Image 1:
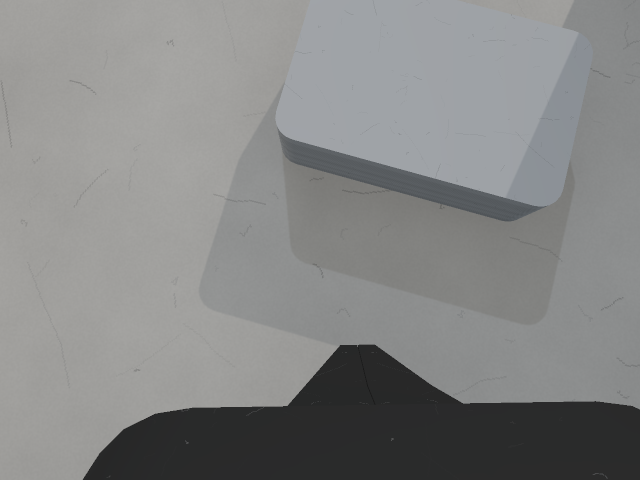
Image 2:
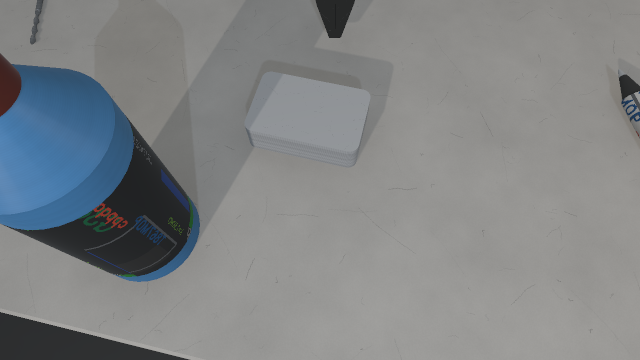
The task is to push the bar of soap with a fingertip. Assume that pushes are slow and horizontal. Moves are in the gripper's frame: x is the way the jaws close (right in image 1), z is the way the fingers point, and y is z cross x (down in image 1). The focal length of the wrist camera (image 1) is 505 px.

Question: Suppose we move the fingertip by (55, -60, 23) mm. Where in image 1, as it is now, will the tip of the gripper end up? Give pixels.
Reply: (546, 129)

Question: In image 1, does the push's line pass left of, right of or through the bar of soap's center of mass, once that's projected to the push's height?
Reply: Right of it

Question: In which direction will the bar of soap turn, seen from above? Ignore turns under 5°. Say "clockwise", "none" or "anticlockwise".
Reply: anticlockwise

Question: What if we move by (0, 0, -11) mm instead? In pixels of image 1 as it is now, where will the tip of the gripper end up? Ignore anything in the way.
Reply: (360, 386)
